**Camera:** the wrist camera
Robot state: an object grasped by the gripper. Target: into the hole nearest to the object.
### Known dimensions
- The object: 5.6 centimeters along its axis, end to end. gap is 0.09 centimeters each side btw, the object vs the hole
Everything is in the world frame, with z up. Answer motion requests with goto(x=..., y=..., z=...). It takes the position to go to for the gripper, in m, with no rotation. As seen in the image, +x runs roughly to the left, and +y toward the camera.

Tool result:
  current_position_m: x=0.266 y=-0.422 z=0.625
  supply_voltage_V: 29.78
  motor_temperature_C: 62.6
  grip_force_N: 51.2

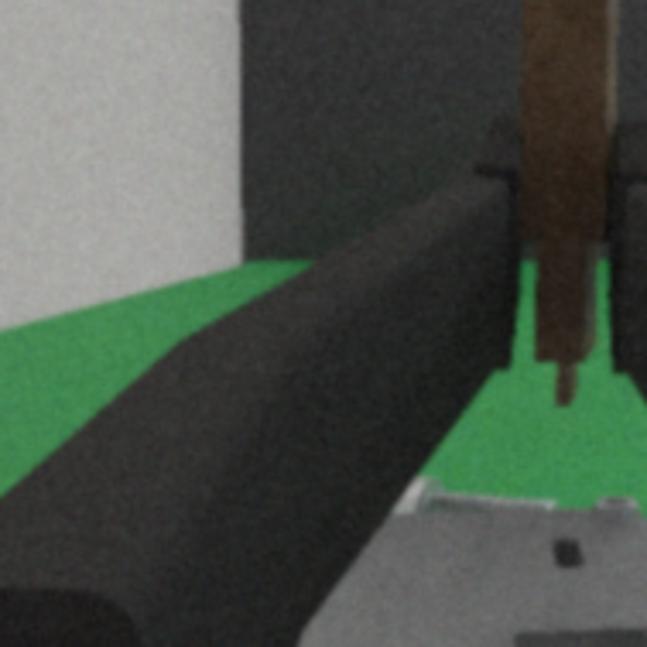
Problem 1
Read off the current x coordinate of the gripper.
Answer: 0.266 m

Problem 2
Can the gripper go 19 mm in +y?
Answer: goto(x=0.266, y=-0.403, z=0.625)
